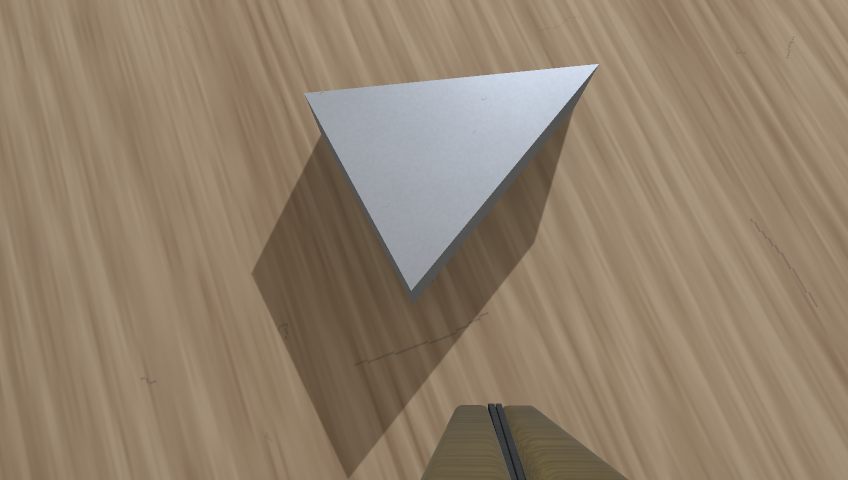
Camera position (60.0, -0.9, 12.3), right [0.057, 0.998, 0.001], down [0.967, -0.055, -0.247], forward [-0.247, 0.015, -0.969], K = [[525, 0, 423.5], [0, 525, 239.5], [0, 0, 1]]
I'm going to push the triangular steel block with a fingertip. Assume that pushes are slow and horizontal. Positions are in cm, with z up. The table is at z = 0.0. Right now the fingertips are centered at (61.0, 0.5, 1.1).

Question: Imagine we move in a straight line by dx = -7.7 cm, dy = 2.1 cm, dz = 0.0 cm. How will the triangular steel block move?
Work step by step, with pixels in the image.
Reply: The push goes from (494, 417) to (552, 74).
In the image, it goes mostly up.
The center of mass is at (438, 162).
The push's line passes right of the center of mass.
Pushing up, right of the center of mass, turns it counterclockwise.
Answer: It slides, and turns counterclockwise by about 20° (seen from above).
